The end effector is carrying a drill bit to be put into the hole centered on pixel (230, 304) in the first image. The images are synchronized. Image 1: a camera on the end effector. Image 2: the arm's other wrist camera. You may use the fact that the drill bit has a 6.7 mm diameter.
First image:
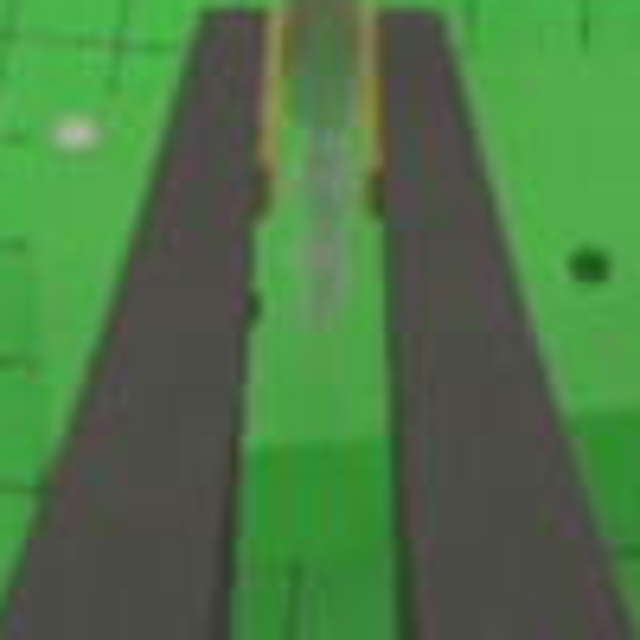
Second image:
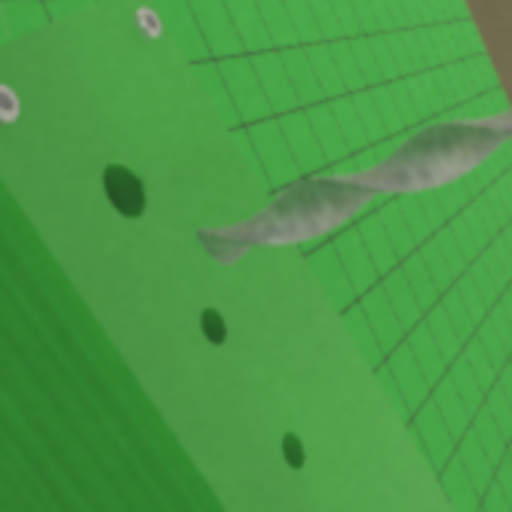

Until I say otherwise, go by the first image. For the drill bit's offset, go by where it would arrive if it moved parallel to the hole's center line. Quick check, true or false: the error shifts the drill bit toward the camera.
True

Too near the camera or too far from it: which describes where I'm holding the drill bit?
Too near the camera.

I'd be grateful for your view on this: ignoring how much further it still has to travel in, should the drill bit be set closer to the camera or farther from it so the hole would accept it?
farther

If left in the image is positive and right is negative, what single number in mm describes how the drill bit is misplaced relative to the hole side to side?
-9.7 mm

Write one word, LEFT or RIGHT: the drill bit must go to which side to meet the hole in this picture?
LEFT
